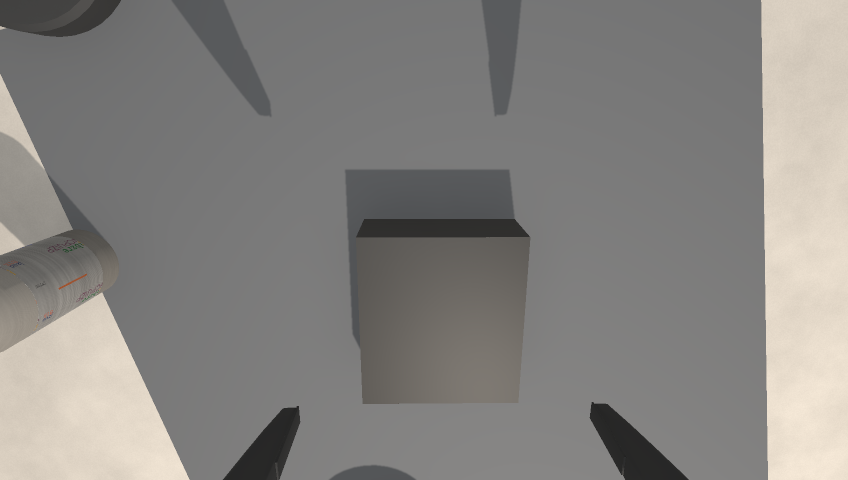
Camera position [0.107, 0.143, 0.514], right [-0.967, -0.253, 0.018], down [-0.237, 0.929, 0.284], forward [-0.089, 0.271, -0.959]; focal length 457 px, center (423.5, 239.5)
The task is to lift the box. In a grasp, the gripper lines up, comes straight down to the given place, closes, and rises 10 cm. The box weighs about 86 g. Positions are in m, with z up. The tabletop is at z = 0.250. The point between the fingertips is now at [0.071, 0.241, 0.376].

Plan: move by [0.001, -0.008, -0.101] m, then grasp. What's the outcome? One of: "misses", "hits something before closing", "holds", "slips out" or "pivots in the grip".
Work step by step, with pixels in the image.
Open fingertips: [344, 284] and [527, 283]
Their height above the table: 0.025 m
Way in: clear.
The fingers overlap it by 0.014 m from their tips.
Width at the pads: 0.089 m
Once gripped, the pads press on it head-on.
Weight: about 86 g
Center of mass: [440, 309], 0.019 m horizontally from the middle of where it's gripped
The pads can hold that.
Answer: holds

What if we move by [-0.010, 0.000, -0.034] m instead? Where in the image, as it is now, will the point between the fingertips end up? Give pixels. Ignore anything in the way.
[462, 365]

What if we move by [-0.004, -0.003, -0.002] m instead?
[459, 403]

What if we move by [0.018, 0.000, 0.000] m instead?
[396, 401]

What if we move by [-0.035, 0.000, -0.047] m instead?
[512, 361]
